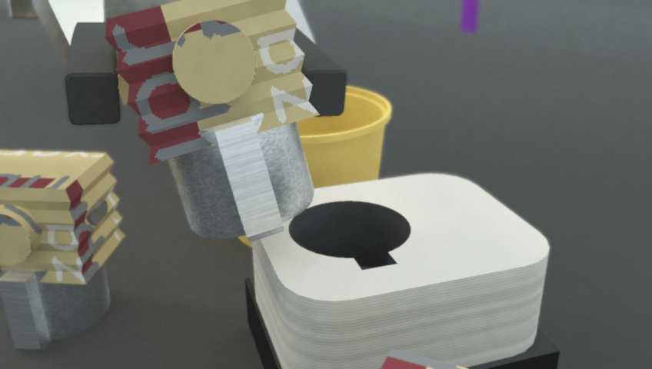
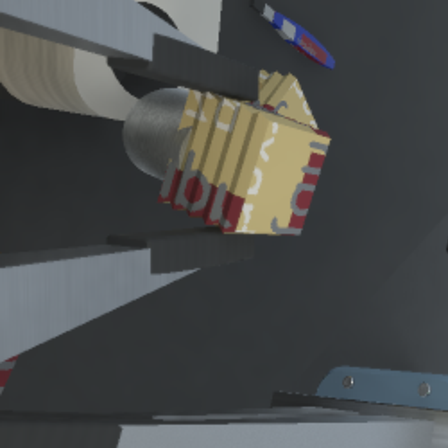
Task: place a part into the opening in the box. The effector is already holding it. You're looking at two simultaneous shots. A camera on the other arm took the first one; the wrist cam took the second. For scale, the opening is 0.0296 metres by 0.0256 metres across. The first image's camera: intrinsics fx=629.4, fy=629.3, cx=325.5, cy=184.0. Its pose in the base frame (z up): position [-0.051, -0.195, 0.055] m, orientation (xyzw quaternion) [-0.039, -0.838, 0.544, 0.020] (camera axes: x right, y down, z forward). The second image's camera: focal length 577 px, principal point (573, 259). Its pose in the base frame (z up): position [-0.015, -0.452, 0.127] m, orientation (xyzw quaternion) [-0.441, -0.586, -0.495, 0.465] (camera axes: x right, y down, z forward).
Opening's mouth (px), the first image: (349, 226)
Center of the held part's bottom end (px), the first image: (254, 212)
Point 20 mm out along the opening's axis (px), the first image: (350, 136)
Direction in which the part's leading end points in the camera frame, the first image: [0.24, 0.93, 0.29]
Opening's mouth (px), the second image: (149, 53)
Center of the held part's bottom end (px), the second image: (167, 132)
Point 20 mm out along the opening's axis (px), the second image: (218, 63)
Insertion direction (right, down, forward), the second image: [-0.98, -0.17, 0.08]
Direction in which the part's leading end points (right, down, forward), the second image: [-0.90, -0.36, 0.23]
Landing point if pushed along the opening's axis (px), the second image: (144, 128)
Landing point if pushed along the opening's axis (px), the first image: (256, 242)

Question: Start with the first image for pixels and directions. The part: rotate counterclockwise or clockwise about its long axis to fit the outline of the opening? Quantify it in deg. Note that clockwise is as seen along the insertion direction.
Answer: Counterclockwise, 2 deg

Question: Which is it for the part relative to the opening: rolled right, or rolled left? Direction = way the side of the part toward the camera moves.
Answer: Left

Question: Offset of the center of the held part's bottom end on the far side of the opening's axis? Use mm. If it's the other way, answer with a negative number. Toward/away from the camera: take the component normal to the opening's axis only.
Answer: -5.6

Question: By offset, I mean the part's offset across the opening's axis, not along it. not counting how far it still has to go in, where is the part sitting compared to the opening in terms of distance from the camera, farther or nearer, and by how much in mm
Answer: nearer, 5.6 mm

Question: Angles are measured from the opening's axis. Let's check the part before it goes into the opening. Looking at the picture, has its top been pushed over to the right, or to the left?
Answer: Left

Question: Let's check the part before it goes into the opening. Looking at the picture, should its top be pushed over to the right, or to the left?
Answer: Right

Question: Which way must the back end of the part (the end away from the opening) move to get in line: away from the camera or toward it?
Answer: Toward it

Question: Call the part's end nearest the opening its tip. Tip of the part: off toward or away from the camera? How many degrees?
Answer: Toward, 7°

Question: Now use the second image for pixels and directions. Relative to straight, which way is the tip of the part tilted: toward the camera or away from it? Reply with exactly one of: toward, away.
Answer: away
